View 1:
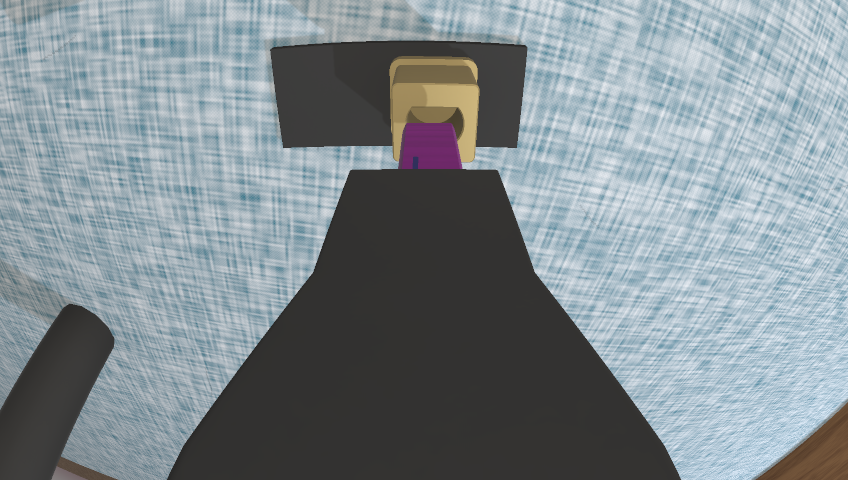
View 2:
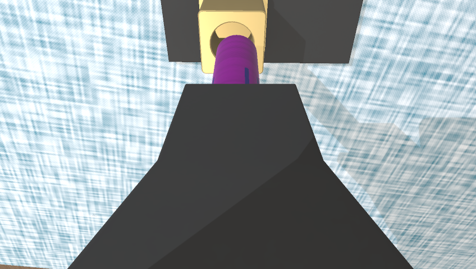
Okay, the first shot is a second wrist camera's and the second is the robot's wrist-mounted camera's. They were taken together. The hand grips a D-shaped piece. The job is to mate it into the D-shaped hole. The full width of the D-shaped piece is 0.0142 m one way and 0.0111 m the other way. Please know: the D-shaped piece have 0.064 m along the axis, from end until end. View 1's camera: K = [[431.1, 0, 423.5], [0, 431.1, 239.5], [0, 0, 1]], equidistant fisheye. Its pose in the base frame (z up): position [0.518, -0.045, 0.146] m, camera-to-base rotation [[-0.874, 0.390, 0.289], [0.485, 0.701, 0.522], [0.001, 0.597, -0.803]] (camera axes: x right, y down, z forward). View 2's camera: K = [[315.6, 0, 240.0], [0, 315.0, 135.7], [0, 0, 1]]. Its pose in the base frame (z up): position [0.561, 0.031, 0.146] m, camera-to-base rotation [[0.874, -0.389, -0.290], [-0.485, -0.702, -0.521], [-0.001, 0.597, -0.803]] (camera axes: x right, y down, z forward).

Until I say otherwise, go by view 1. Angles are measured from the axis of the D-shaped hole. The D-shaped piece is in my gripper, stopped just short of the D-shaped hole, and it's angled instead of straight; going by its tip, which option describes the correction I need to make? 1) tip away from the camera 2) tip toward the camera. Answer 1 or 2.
2
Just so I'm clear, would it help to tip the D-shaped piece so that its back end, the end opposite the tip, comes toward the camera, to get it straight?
No
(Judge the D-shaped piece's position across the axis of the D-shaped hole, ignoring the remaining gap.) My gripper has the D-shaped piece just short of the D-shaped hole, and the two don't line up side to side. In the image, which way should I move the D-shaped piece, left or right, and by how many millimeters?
Right, 1.8 mm
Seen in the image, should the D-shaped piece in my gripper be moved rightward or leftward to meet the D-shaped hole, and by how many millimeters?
Rightward, 1.8 mm
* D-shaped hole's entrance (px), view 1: (434, 124)
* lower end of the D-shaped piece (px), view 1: (428, 137)
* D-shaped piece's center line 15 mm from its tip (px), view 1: (429, 160)
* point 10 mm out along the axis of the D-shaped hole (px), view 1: (435, 138)
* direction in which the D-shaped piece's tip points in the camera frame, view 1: [0.00, -0.56, 0.83]
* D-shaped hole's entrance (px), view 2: (232, 44)
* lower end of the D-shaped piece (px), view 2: (236, 54)
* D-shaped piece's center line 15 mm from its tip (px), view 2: (236, 75)
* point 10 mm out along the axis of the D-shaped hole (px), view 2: (231, 54)
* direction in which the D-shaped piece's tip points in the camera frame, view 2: [0.00, -0.63, 0.78]
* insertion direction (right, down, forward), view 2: [0.00, -0.60, 0.80]
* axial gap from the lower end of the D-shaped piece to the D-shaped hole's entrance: 9.6 mm
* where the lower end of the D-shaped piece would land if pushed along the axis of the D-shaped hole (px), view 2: (237, 44)
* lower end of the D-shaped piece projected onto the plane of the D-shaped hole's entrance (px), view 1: (428, 124)
